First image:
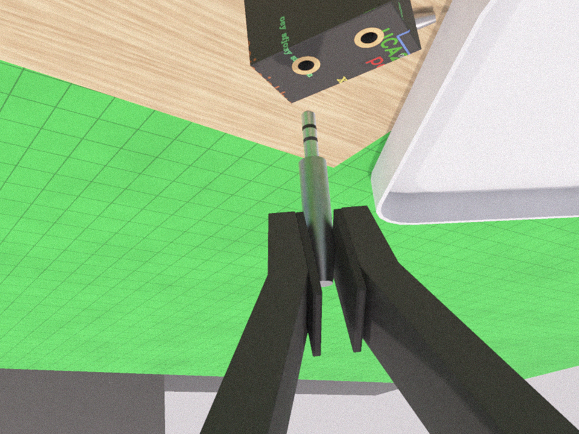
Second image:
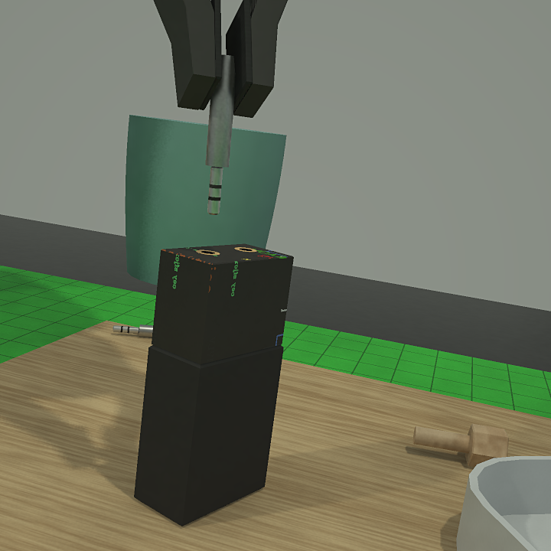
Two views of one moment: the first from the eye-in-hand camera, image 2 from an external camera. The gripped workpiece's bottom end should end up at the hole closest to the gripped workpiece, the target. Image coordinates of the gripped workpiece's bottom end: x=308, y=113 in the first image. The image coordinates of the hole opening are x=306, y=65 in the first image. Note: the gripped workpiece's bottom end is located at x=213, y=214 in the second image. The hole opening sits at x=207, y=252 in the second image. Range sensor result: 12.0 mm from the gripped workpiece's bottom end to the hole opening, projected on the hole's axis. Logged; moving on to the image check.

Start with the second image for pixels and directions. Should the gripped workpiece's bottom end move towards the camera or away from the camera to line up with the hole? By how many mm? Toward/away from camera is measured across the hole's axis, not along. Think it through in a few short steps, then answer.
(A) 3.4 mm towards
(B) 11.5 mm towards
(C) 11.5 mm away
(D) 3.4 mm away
The second image: tip at x=213, y=214, hole at x=207, y=252
The first image: tip at x=308, y=113, hole at x=306, y=65
Let g be the gap along the axis, d the offset away from the second image's camera, and s the offset to the right in the second image
s ≈ 0.3 mm
In the second image it looks 11.2 mm out along the axis: 0.98 g + 0.18 d = 11.2
In the first image it looks 11.5 mm out along the axis: 0.79 g - 0.56 d + 0.24 s = 11.5
Solving: g = 12.1 mm, d = -3.4 mm
So: D
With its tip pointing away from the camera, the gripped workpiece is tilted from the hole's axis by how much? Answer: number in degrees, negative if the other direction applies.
1
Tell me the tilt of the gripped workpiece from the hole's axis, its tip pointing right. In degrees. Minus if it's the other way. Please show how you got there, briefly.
Tip at x=213, y=214
30 mm back along its center line: x=221, y=108
If it were straight, that would be at x=225, y=109
The difference has a component of 3.4 px left
At about 3.57 px/mm, that's 3.4 / 3.57 = 1.0 mm
Its rear end leans asin(1.0 / 30) = 2° that way, so its tip points right
So: 2
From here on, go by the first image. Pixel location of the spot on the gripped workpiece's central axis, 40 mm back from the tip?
x=321, y=265
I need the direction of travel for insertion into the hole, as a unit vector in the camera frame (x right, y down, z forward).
[-0.10, -0.91, 0.41]
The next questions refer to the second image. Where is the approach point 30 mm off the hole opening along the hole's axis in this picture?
x=219, y=151
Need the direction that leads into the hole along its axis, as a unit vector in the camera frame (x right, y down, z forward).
[-0.13, 0.97, 0.20]
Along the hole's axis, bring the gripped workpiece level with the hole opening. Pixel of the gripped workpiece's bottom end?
x=208, y=254
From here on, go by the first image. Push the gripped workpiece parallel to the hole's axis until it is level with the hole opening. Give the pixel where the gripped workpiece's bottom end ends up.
x=302, y=73
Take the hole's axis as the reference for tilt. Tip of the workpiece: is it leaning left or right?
Right.
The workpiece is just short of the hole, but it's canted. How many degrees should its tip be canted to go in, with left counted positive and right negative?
+2°
